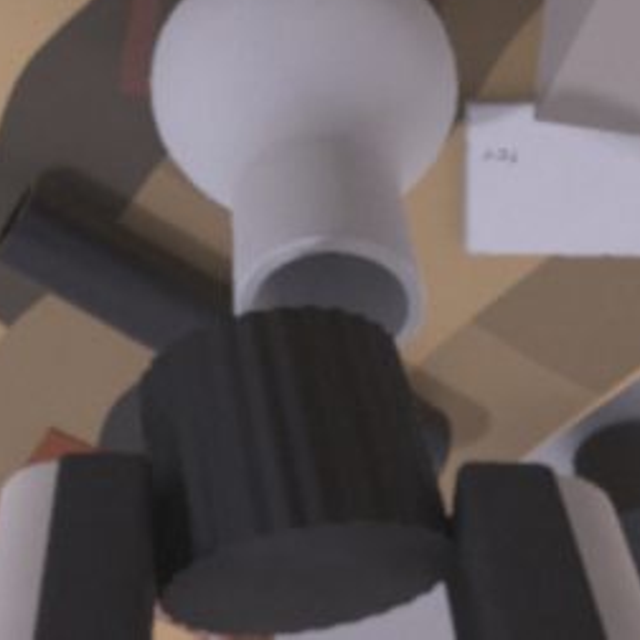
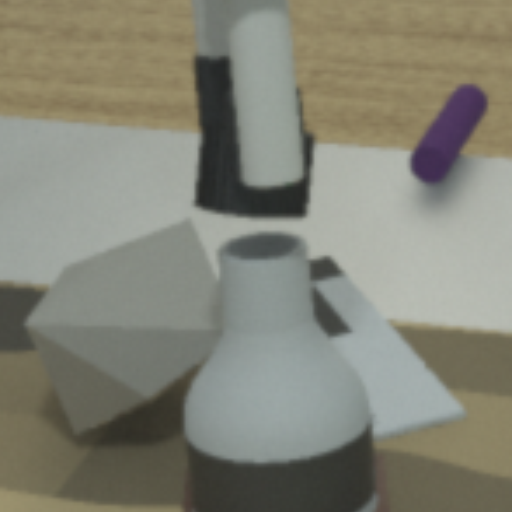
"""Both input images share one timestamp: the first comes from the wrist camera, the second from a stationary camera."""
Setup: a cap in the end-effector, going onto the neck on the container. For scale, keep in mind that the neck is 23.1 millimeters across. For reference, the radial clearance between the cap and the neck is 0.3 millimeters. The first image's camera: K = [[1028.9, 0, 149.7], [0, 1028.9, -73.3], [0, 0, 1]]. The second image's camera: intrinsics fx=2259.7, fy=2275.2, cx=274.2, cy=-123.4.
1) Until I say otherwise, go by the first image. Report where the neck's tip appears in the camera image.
[330, 309]
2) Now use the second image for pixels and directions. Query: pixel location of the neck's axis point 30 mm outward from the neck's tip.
[252, 132]
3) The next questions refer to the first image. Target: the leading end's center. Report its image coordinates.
[268, 376]
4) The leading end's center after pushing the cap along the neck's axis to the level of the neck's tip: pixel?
[263, 286]
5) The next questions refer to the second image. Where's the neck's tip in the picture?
[262, 246]
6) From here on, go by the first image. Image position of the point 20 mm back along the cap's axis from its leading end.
[309, 581]
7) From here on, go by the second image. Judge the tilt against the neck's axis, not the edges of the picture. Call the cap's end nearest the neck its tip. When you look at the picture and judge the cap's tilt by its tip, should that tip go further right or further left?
The tip should go further right.
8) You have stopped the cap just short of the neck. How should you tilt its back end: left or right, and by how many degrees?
Left, 11°
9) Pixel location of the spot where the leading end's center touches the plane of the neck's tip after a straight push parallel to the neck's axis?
[255, 258]
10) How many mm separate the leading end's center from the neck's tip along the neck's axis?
12.7 mm
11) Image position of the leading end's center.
[250, 210]
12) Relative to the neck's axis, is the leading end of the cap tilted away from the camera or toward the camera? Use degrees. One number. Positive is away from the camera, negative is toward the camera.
-11
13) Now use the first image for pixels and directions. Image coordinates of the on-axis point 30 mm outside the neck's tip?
[362, 557]
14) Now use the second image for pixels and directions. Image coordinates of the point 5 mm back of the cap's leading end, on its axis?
[252, 190]
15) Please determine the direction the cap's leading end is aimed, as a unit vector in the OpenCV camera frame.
[-0.09, 1.00, -0.01]
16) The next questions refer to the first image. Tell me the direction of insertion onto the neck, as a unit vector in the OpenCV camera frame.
[0.05, -0.46, 0.89]
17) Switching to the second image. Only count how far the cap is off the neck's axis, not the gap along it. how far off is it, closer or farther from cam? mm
closer, 8.6 mm
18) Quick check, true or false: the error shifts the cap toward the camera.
True
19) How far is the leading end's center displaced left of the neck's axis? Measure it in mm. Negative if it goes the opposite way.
+2.1
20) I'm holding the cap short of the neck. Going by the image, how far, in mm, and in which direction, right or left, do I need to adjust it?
2.1 mm, right
